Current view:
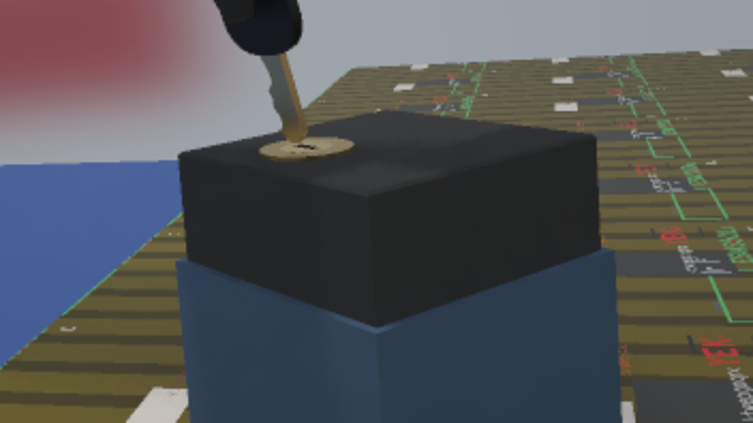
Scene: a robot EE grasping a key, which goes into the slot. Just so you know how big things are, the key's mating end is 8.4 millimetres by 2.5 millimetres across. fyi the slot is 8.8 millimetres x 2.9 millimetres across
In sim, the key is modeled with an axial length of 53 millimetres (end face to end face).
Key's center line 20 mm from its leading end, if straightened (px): (291, 69)
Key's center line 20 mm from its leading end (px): (277, 74)
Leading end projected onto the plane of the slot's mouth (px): (297, 148)
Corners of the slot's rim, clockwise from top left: (292, 146), (300, 144), (320, 147), (312, 149)
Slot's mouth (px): (306, 146)
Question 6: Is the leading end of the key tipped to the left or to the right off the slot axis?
Right
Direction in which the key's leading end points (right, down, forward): [0.28, 0.93, 0.25]
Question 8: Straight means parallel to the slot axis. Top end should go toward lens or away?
away
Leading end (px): (297, 141)
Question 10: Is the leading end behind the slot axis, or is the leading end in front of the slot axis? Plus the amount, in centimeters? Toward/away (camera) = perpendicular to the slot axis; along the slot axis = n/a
Hard to tell from this view: somewhere between 1.10 cm in front and 0.20 cm behind. I'd look again from closer, or from another side.
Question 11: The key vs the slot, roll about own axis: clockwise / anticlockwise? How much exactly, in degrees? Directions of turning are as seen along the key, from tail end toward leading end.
Can't tell exactly from this view: somewhere between 12 degrees clockwise and 21 degrees anticlockwise. I'd look again from closer, or from another side.
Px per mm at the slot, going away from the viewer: 0.7
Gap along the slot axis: 0.20 cm
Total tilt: 14 degrees
